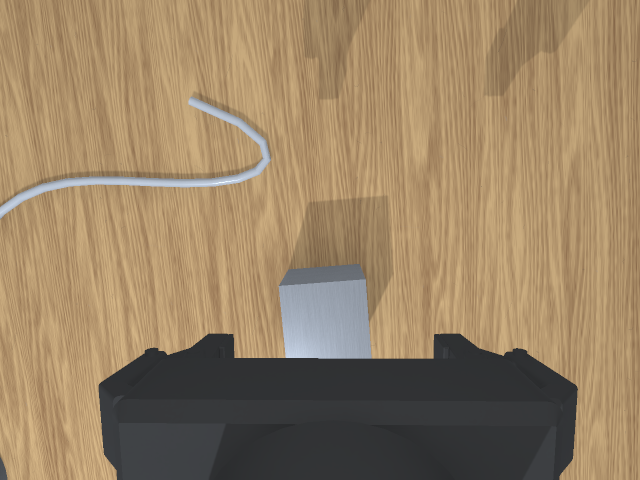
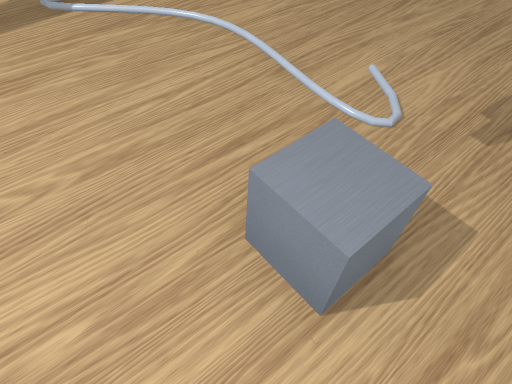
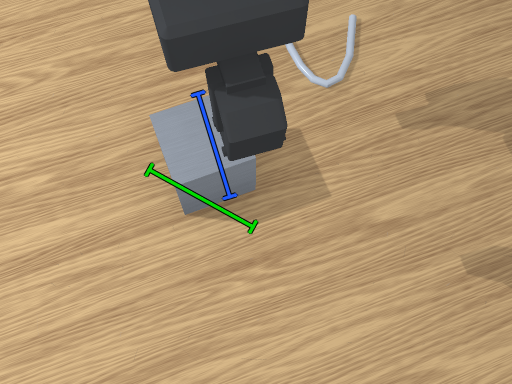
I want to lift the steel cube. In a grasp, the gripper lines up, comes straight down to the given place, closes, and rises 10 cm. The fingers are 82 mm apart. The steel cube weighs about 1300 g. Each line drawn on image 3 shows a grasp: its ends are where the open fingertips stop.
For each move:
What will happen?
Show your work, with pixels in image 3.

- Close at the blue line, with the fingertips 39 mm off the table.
Open fingertips: (197, 93) and (229, 196)
Way in: clear.
The fingers overlap it by 16 mm from their tips.
Width at the pads: 56 mm
Once gripped, the pads press on it about 5° from head-on.
Weight: about 1300 g
Center of mass: (205, 154), 7 mm horizontally from the middle of where it's gripped
The pads can hold that.
Answer: It's held firmly, and lifts cleanly.
